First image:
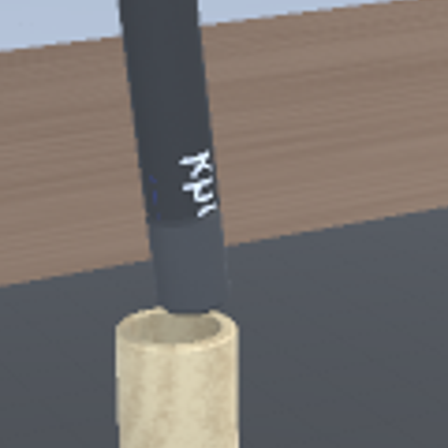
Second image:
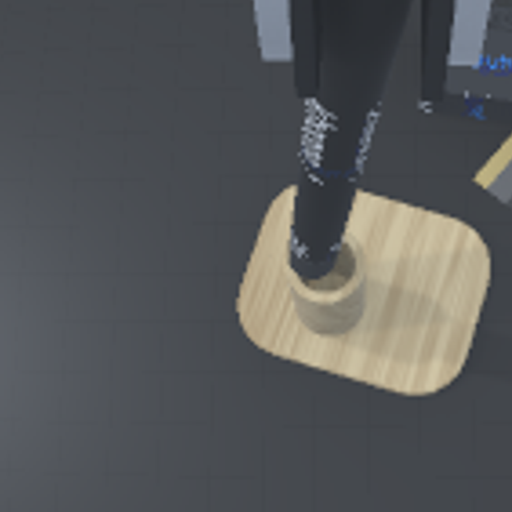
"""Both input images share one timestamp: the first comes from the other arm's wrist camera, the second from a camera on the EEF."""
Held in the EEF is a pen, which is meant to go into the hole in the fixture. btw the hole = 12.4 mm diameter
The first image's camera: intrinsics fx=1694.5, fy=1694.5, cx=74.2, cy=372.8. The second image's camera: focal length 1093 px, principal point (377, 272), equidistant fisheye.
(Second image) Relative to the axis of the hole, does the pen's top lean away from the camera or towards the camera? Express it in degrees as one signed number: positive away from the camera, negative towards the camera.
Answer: -1
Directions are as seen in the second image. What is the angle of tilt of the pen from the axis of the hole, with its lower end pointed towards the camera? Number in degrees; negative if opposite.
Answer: -1
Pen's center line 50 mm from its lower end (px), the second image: (329, 172)
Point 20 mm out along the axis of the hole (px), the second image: (321, 234)
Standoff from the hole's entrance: 3.0 mm
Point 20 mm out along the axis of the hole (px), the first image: (171, 183)
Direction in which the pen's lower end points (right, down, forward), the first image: [0.14, 0.90, 0.41]
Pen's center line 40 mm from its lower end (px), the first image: (158, 9)
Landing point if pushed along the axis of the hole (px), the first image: (194, 325)
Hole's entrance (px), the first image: (175, 327)
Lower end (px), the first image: (194, 304)
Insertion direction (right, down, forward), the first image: [0.05, 0.92, 0.38]
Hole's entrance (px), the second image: (325, 263)
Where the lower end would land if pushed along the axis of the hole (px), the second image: (312, 261)
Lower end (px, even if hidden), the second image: (312, 257)
